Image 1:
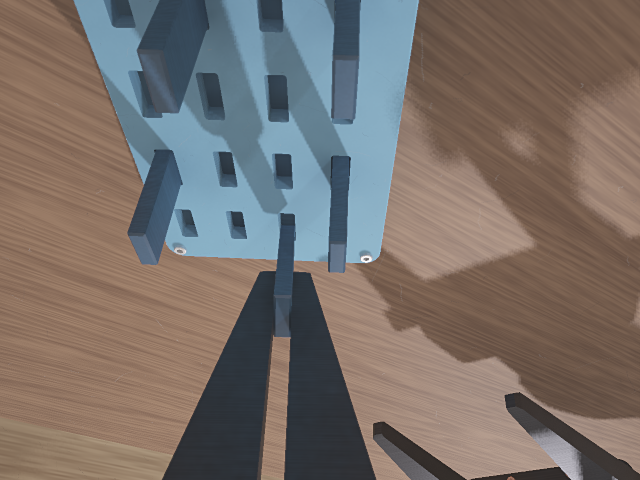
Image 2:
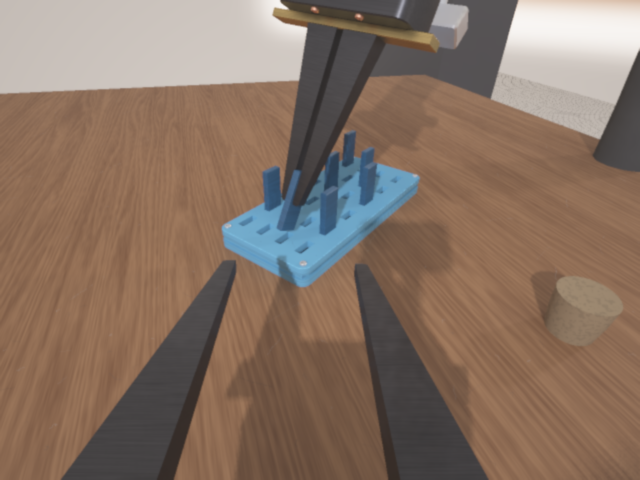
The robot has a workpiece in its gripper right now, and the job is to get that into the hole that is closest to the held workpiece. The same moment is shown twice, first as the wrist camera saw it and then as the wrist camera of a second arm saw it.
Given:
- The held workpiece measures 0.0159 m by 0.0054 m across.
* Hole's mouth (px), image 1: x=287, y=227
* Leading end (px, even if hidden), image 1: x=287, y=243
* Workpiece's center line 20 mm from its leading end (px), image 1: x=285, y=271
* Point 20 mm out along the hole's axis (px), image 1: x=282, y=270
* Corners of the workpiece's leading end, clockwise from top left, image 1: x=281, y=225, x=293, y=225, x=292, y=260, x=281, y=260
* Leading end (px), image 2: x=285, y=229
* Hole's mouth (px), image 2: x=284, y=237
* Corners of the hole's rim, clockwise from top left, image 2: x=273, y=241, x=288, y=231, x=294, y=234, x=280, y=244
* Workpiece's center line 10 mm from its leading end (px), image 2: x=289, y=217
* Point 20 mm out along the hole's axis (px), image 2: x=283, y=215
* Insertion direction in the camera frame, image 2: [-0.03, 0.82, 0.57]
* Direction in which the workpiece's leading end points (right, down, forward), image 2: [-0.32, 0.90, 0.29]
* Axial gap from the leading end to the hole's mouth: 7.7 mm
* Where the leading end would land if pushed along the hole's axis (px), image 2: x=285, y=237
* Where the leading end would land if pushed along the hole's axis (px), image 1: x=289, y=227

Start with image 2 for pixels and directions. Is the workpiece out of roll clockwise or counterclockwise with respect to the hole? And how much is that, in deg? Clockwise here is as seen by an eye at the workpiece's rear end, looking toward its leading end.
2 deg clockwise

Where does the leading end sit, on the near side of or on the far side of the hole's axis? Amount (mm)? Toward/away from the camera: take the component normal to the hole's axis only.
0.4 mm to the near side

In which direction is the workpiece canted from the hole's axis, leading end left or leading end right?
Left

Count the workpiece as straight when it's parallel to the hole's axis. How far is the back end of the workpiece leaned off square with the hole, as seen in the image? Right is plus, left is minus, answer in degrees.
18°

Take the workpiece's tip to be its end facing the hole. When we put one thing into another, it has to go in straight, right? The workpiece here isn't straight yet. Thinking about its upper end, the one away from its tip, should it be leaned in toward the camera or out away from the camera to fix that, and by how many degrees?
In toward the camera, 15 degrees.

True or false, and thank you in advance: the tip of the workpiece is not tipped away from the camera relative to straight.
True
